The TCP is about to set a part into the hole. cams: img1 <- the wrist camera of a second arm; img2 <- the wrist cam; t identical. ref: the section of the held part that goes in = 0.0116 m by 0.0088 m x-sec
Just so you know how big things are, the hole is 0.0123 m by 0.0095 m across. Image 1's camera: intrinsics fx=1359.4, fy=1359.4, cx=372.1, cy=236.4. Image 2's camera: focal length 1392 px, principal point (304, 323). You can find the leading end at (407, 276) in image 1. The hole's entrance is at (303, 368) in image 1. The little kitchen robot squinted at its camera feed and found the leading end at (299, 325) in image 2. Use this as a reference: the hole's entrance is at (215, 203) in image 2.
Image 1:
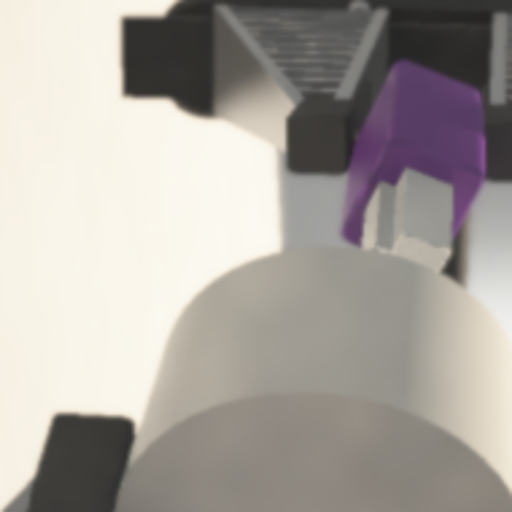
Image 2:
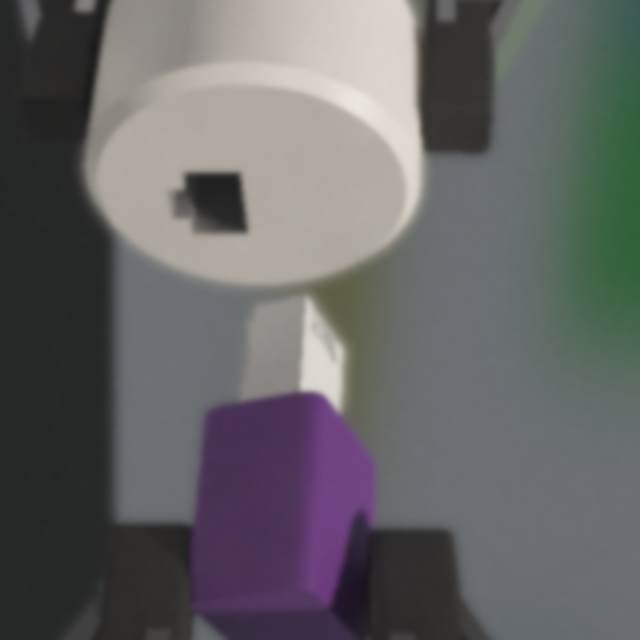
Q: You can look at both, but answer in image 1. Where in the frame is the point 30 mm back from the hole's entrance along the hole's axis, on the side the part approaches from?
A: (329, 220)
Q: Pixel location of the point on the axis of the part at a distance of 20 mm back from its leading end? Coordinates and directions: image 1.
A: (412, 188)
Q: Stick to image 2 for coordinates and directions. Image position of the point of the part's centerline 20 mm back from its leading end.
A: (289, 475)
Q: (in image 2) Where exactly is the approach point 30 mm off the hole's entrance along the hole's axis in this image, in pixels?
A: (197, 411)
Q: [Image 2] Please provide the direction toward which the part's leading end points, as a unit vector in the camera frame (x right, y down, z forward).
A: [0.05, -0.82, 0.57]
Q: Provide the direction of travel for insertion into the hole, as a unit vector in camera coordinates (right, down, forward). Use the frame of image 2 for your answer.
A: [0.03, -0.82, 0.57]
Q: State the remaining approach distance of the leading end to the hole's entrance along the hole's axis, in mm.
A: 17.3 mm
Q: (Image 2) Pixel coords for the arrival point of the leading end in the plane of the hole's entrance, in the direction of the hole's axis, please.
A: (304, 211)
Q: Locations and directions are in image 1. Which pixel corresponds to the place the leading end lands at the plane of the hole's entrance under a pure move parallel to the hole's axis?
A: (399, 367)
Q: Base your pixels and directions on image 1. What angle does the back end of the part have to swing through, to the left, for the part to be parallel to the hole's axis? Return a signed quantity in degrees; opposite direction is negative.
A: -1.1
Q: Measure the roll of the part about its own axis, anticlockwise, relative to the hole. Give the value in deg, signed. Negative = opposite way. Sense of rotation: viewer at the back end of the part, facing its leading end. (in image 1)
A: 19.6
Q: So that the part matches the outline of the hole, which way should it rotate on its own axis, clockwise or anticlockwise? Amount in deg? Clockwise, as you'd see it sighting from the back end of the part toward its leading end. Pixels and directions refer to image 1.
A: 19.6 degrees clockwise
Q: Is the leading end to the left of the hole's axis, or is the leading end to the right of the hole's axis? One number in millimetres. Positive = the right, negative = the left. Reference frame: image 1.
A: 10.9
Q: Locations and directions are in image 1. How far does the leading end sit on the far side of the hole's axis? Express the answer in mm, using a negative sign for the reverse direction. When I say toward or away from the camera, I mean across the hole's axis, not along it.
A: -2.0
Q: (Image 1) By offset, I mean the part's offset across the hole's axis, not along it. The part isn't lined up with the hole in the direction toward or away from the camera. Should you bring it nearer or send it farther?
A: Farther
